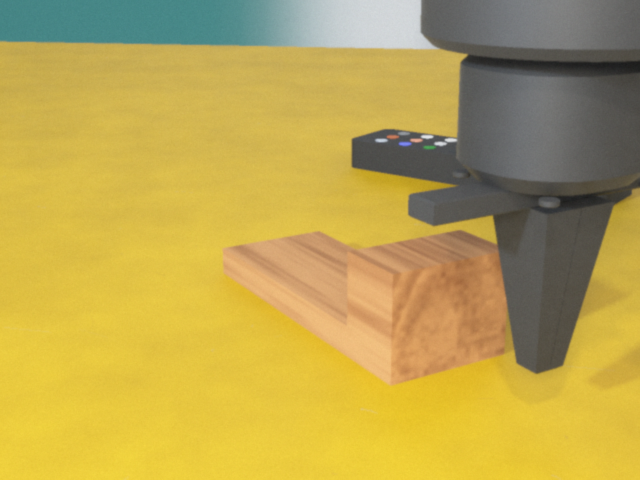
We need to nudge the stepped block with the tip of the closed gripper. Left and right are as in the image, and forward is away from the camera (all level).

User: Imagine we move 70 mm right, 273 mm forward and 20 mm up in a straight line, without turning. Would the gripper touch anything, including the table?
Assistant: No.
